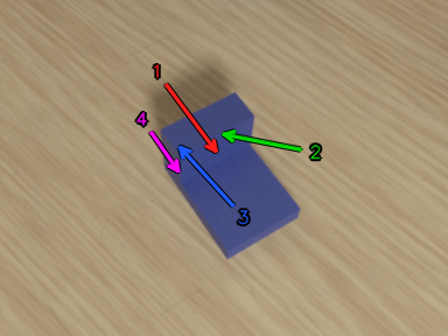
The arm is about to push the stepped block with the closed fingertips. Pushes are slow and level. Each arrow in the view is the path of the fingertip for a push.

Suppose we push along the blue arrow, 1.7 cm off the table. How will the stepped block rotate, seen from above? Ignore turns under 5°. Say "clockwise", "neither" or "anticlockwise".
clockwise
